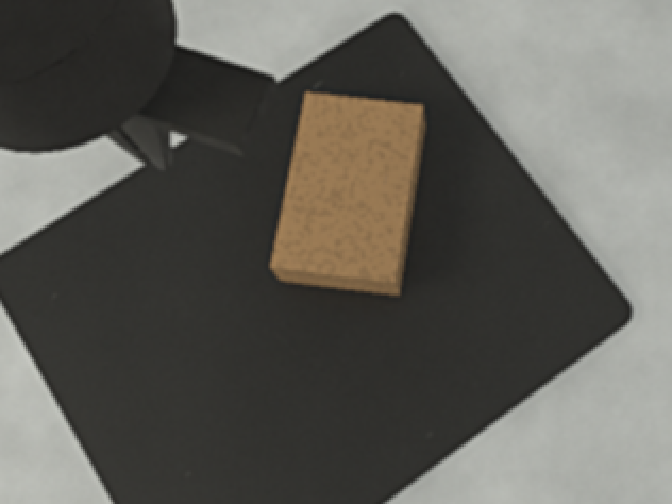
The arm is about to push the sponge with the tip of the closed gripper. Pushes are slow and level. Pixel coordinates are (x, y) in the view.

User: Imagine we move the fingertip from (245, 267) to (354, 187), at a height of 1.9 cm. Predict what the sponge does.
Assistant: It slides, and turns counterclockwise by about 20° (seen from above).
